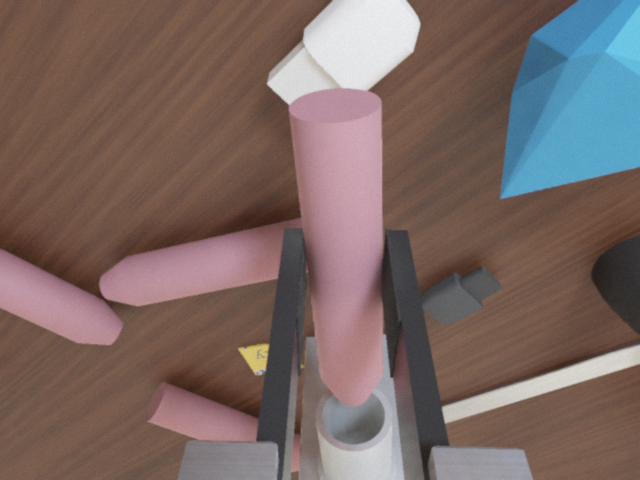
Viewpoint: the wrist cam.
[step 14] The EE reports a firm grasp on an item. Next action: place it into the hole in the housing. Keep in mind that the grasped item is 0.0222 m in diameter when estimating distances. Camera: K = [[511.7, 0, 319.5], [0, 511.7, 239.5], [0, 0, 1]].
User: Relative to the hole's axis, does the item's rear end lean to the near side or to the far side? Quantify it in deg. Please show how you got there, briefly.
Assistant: Tip at [352, 392]
50 mm back along its center line: [346, 289]
If it were straight, that would be at [346, 299]
The difference has a component of 10.4 px to the far side
At about 2.42 px/mm, that's 10.4 / 2.42 = 4.3 mm
Its rear end leans asin(4.3 / 50) = 5° that way, so its tip points to the near side
=> Far side, 5 deg

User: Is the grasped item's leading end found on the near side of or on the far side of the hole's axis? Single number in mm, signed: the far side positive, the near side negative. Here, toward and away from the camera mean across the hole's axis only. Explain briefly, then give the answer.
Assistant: Tip at [352, 392], hole at [353, 414]
Gap along the axis ≈ 3.8 mm
Pushed straight in, it lands at [353, 398]
Its miss has a component of 16.4 px to the far side
Scale that way ≈ 2.47 px/mm
Offset = 16.4 / 2.47 = 6.6 mm
=> 6.6
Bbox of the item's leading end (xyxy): [336, 379, 369, 406]
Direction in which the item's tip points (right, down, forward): [0.08, 0.81, 0.59]
